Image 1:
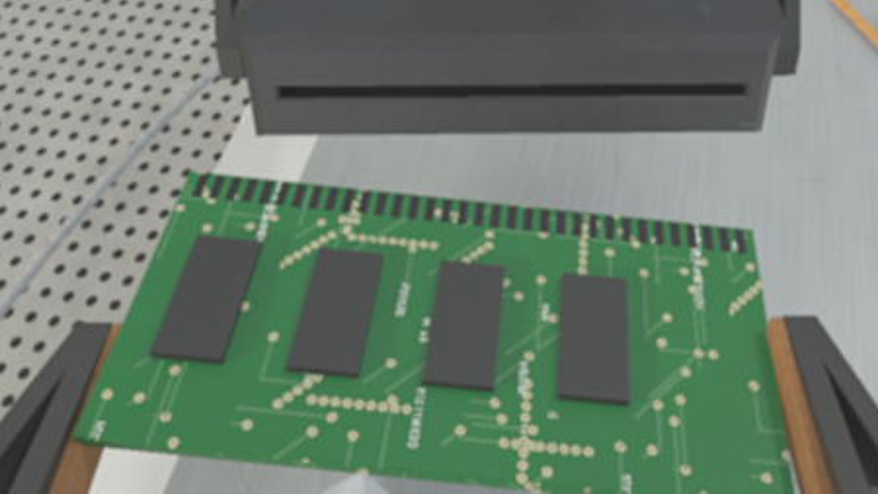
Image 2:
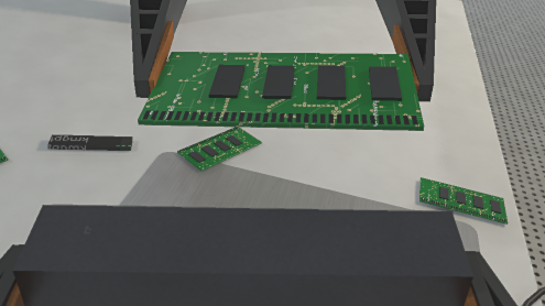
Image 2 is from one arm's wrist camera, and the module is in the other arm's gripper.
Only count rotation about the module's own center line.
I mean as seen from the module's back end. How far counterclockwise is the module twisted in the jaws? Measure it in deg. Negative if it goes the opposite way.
-3

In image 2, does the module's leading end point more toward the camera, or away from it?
Toward
